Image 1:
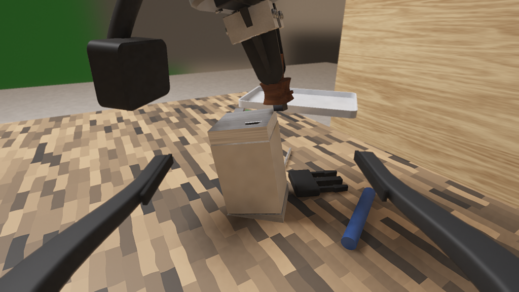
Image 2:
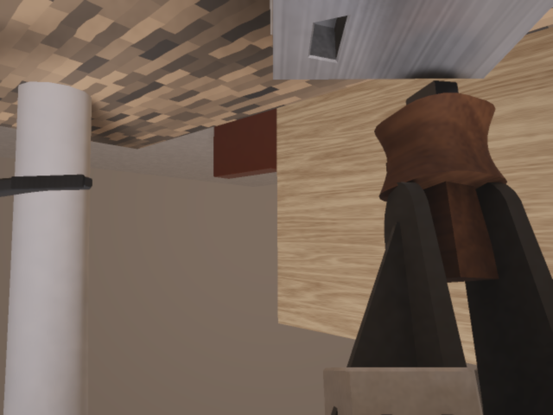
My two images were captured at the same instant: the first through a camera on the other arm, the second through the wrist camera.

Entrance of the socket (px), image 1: [252, 123]
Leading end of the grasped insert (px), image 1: [280, 110]
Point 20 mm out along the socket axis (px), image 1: [247, 96]
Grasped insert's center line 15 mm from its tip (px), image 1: [277, 91]
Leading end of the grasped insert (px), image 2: [427, 92]
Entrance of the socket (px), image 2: [326, 41]
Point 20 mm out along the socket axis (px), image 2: [331, 143]
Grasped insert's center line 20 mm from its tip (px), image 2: [437, 175]
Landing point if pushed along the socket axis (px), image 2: [427, 91]
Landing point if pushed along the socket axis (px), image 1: [280, 110]
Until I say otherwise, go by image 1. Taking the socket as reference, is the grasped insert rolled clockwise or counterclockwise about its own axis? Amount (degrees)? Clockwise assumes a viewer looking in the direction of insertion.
24 degrees clockwise
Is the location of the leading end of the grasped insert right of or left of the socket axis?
Right
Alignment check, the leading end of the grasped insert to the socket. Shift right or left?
Left
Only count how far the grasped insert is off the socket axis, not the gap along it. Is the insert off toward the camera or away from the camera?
away from the camera
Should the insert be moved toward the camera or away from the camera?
toward the camera
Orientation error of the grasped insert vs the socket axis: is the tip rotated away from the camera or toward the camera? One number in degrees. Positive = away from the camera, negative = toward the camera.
0
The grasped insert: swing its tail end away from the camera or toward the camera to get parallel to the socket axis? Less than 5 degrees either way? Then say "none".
none
